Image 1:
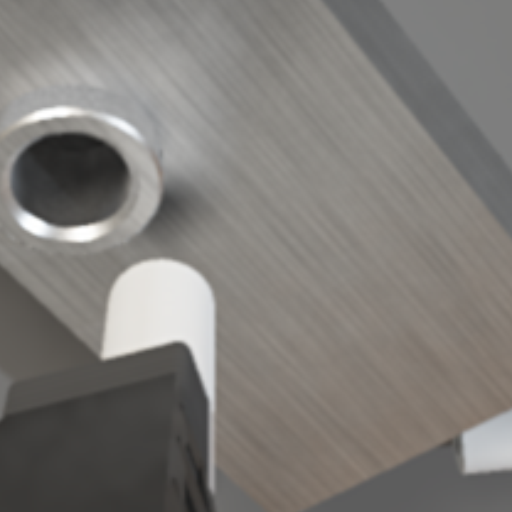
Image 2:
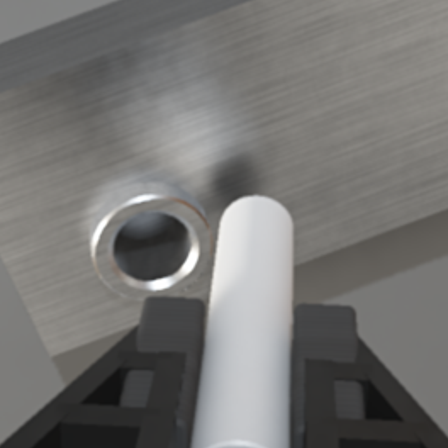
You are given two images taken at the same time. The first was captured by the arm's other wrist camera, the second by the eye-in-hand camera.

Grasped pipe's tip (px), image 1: (161, 306)
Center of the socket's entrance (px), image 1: (70, 186)
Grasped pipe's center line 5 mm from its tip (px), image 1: (159, 329)
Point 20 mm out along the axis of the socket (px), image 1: (66, 314)
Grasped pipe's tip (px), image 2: (256, 228)
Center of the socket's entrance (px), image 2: (153, 250)
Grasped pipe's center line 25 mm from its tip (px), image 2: (250, 314)
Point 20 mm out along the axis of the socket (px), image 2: (171, 319)
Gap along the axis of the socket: 4.0 mm
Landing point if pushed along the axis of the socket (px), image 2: (251, 216)
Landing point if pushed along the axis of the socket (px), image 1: (160, 283)
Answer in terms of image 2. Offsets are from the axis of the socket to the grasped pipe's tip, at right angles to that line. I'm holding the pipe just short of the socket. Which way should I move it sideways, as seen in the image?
Left.
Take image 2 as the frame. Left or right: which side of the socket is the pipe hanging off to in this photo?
right
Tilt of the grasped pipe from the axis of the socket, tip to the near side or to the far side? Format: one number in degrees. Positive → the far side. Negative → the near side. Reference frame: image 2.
5
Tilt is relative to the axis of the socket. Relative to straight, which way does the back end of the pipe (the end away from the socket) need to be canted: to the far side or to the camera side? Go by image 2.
Far side
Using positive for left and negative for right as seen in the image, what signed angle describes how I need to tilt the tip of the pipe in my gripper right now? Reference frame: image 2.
13°
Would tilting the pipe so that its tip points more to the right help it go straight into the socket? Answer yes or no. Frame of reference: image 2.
no
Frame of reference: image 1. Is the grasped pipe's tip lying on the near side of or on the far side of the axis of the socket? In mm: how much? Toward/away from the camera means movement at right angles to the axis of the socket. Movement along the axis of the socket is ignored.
13.5 mm to the far side
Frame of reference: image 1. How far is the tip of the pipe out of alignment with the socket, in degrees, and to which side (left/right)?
3 degrees, right
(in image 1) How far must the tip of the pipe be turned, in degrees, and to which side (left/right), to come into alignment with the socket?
3 degrees, left
